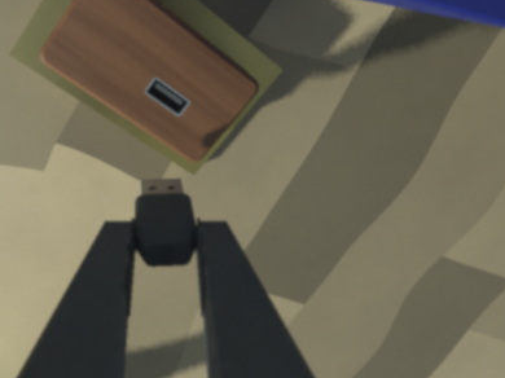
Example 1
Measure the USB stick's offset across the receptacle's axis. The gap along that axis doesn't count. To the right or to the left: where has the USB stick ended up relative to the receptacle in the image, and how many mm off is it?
To the left, 8 mm

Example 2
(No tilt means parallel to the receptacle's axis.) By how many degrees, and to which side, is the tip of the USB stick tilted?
2° to the right

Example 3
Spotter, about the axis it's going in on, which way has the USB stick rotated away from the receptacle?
Counterclockwise

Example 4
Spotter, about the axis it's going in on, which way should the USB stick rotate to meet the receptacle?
Clockwise

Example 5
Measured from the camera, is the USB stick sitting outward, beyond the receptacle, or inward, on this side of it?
Outward

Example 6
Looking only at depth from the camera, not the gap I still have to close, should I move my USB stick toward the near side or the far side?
Toward the near side.
